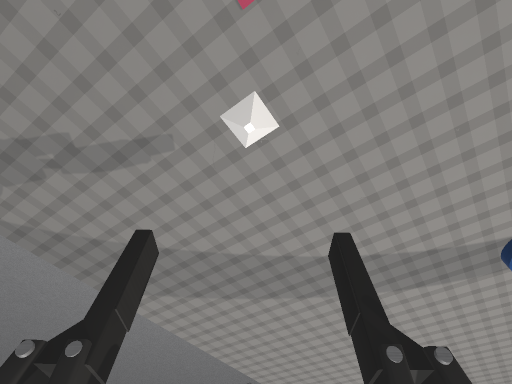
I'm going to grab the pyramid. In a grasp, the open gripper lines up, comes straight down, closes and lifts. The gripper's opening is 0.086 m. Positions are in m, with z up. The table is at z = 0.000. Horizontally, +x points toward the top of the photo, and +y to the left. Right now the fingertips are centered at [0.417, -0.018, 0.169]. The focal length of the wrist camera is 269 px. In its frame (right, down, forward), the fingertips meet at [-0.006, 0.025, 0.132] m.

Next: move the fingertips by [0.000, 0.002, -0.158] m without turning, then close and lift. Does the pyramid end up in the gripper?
No.
